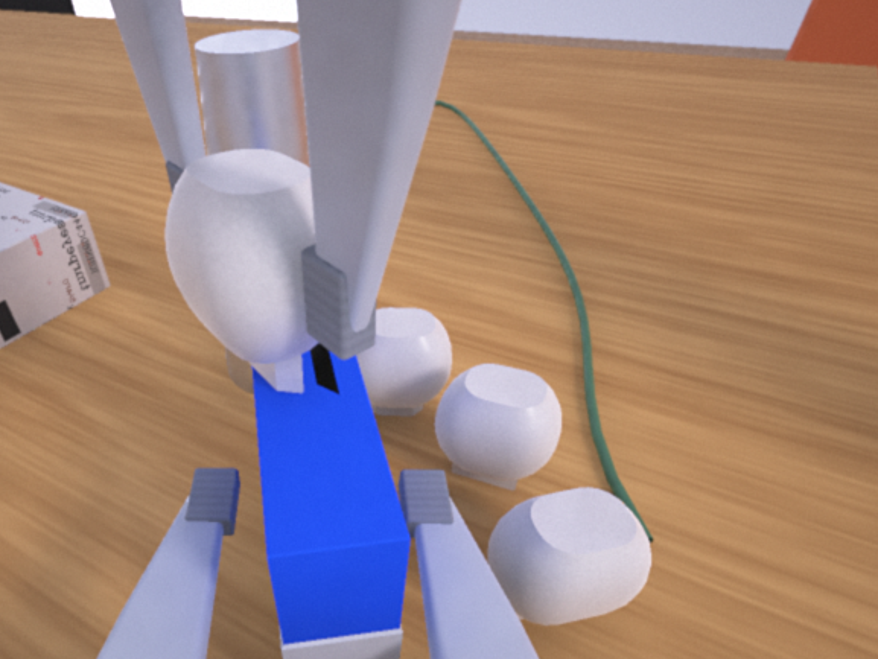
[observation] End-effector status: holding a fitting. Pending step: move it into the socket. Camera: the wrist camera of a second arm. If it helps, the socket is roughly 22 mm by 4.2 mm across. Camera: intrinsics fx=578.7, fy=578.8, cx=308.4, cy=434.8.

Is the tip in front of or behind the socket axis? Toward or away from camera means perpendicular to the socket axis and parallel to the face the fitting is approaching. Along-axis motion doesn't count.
In front
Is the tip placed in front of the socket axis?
Yes
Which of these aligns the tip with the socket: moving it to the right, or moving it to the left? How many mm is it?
11.4 mm right
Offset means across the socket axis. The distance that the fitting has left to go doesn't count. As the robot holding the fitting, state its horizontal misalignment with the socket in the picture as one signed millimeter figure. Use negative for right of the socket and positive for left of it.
+11.4 mm
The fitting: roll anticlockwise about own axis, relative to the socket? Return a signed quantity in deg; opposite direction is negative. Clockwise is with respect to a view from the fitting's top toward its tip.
26
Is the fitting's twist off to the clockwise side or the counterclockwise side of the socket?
counterclockwise
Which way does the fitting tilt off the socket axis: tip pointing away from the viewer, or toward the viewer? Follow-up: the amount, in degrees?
3° toward
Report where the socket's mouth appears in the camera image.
(322, 363)
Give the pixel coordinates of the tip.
(269, 372)
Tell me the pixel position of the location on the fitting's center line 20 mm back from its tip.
(260, 285)
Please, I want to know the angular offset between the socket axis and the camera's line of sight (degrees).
52
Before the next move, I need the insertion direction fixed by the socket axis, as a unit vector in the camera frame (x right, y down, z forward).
[0.05, 0.71, 0.70]
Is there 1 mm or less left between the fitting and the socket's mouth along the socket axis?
Yes
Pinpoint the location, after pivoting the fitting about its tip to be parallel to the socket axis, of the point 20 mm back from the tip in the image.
(258, 287)
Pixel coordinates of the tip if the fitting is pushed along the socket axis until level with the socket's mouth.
(269, 374)
